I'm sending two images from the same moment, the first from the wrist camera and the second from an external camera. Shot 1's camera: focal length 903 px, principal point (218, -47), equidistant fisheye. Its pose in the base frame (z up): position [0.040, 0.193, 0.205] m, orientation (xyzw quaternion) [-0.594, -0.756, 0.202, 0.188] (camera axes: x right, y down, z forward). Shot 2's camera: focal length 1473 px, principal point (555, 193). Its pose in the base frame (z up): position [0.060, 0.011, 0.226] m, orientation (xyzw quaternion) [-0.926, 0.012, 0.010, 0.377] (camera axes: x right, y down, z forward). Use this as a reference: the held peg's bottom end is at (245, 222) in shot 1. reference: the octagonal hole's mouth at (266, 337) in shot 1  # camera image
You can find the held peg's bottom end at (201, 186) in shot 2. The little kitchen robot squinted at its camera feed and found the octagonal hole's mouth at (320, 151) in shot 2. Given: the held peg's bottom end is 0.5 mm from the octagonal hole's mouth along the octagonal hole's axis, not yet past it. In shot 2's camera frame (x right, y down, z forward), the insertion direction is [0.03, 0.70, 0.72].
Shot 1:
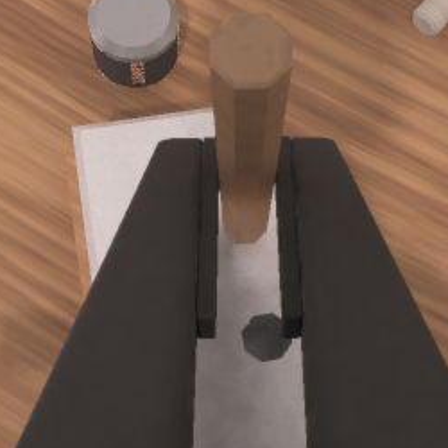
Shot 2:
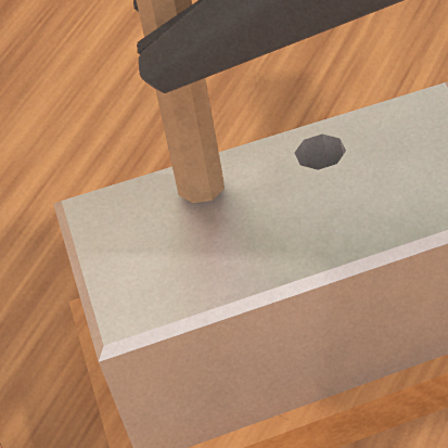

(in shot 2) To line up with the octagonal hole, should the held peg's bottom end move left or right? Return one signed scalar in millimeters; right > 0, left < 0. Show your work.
Tip at (201, 186), octagonal hole at (320, 151)
Gap along the axis ≈ 0.5 mm
Pushed straight in, it lands at (201, 188)
Its miss has a component of 123.9 px left
Scale that way ≈ 5.68 px/mm
Offset = 123.9 / 5.68 = 21.8 mm
Answer: +21.8
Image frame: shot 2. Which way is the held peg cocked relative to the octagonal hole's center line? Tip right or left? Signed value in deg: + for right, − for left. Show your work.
Tip at (201, 186)
30 mm back along its center line: (176, 63)
If it were straight, that would be at (164, 57)
The difference has a component of 10.9 px right
At about 6.33 px/mm, that's 10.9 / 6.33 = 1.7 mm
Its rear end leans asin(1.7 / 30) = 3° that way, so its tip points left
Answer: -3
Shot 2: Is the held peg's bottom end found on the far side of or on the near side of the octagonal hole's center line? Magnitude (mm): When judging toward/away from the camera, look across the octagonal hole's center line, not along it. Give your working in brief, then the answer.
Tip at (201, 186), octagonal hole at (320, 151)
Gap along the axis ≈ 0.5 mm
Pushed straight in, it lands at (201, 188)
Its miss has a component of 9.6 px to the near side
Scale that way ≈ 3.83 px/mm
Offset = 9.6 / 3.83 = 2.5 mm
Answer: Near side, 2.5 mm
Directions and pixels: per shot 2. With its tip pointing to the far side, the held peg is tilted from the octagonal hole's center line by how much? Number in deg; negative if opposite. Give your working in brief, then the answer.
If it were straight, the held peg would be seen about 47° from end-on
It's seen about 43° from end-on
Its rear end leans 47 - 43 = 4° to the near side, so its tip points to the far side
Answer: +4
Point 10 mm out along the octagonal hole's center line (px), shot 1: (272, 329)
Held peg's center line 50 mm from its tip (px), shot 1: (247, 149)
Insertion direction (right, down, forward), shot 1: [-0.04, 0.53, 0.85]
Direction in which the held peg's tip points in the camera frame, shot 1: [0.02, 0.48, 0.88]
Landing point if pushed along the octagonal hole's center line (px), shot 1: (244, 223)
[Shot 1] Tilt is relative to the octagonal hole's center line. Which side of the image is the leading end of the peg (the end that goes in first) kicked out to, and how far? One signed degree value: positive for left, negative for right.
-4°
